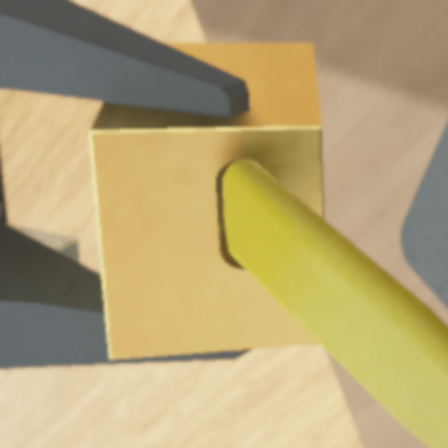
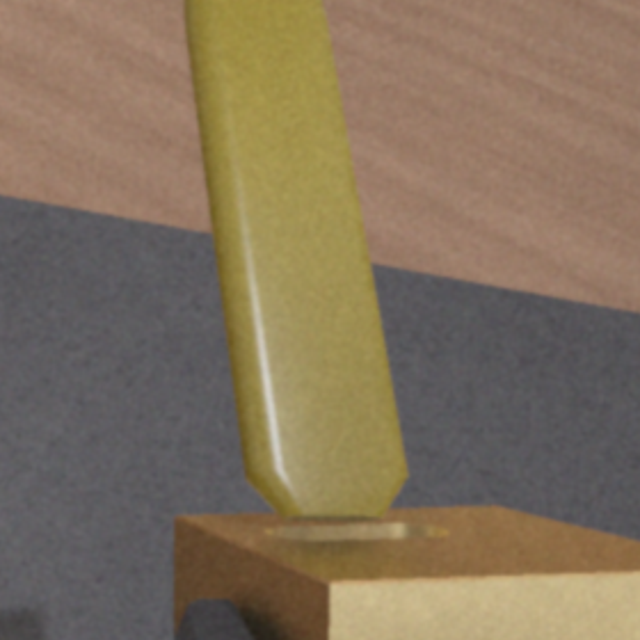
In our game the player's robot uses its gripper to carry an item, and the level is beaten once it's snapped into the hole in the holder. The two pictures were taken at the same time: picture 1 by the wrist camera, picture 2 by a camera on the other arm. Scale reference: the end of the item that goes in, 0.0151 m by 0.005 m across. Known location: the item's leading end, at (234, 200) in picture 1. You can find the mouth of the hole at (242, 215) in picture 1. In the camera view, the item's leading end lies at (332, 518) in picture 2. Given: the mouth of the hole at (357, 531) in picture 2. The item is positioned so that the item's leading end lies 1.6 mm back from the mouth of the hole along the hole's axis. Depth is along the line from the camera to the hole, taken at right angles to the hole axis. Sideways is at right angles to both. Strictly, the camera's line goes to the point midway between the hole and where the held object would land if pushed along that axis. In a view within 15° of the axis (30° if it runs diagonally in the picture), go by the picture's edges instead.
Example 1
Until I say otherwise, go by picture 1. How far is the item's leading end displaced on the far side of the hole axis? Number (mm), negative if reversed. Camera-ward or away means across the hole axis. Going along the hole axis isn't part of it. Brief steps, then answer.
Picture 1: leading end at (234, 200), hole at (242, 215)
Picture 2: leading end at (332, 518), hole at (357, 531)
Let g be the gap along the axis, d the offset away from picture 1's camera, and s the offset to the right in picture 1
s ≈ -1.2 mm
In picture 1 it looks -2.1 mm out along the axis: 0.34 g + 0.94 d + 0.01 s = -2.1
In picture 2 it looks 1.1 mm out along the axis: 0.98 g + 0.07 d + 0.17 s = 1.1
Solving: g = 1.5 mm, d = -2.8 mm
=> -2.8
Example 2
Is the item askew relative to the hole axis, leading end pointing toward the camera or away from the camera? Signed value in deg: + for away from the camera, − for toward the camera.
0
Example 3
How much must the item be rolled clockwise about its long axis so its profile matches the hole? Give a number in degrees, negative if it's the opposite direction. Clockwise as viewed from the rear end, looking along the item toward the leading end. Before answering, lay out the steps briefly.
Across its leading end, its midline runs from (223, 202) to (245, 198)
Matched to the hole, that would run from (223, 202) to (245, 198)
So it's rolled about 0°
=> 0
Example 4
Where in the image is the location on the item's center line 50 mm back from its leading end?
(393, 346)
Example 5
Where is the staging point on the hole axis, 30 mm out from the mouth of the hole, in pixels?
(235, 297)
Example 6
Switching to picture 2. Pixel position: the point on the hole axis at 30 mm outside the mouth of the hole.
(357, 219)
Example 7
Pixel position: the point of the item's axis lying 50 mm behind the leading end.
(261, 64)
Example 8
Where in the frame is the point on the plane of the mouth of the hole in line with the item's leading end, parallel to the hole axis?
(332, 534)
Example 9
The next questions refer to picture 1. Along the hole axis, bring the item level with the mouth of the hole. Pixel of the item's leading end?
(234, 196)
